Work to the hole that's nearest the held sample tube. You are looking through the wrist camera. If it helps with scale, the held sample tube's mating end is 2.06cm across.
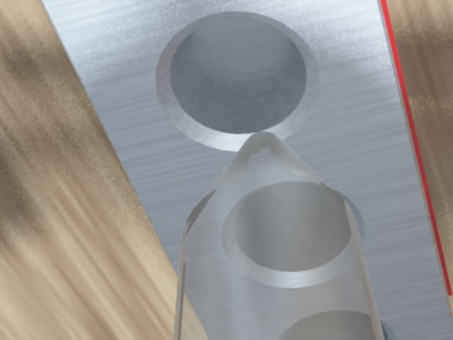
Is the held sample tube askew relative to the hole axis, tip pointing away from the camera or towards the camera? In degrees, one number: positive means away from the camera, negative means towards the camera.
0
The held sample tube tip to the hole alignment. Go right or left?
Left
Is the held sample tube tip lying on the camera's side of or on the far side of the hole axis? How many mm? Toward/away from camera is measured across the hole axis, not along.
3 mm to the far side
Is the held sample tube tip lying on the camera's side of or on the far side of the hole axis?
Far side
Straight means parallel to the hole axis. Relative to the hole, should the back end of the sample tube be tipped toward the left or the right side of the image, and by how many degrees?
Toward the left side, 3 degrees
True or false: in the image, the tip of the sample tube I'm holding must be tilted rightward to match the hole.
True
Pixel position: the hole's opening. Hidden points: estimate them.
(238, 85)
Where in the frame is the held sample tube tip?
(263, 146)
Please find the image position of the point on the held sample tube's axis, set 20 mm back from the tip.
(271, 252)
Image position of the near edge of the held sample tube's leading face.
(263, 131)
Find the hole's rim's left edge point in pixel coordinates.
(168, 82)
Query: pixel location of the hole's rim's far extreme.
(236, 141)
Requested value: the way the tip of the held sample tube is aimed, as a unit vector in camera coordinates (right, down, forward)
[-0.09, -0.46, 0.88]
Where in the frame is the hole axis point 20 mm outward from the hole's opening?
(232, 169)
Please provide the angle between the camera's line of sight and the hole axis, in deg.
32
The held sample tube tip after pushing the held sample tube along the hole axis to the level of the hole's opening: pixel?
(263, 103)
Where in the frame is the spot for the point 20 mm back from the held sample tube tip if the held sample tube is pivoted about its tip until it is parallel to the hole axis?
(262, 253)
